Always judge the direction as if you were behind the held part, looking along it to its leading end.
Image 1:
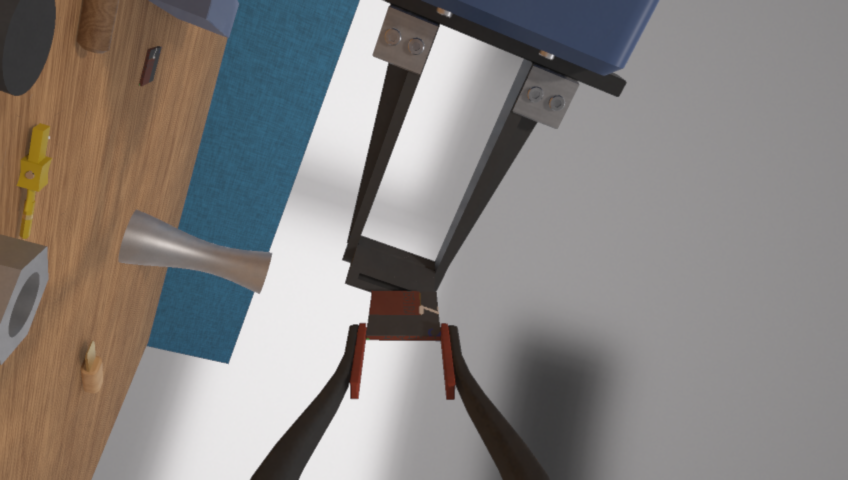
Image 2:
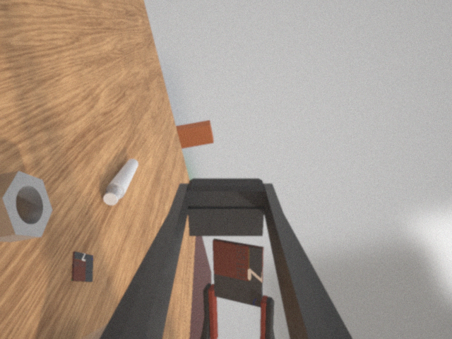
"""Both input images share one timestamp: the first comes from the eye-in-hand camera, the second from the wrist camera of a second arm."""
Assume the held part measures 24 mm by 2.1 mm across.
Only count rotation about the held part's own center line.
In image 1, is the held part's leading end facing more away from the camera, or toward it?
away
